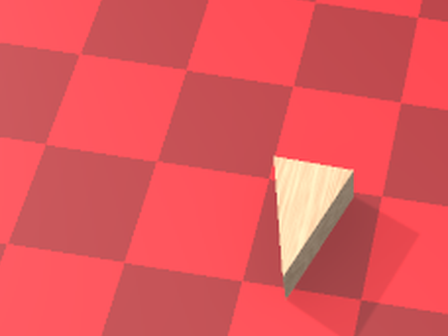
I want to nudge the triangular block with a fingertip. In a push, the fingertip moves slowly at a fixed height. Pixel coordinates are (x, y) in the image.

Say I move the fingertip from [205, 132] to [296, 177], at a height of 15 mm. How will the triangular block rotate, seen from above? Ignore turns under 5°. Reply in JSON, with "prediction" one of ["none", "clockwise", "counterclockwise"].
{"prediction": "clockwise"}
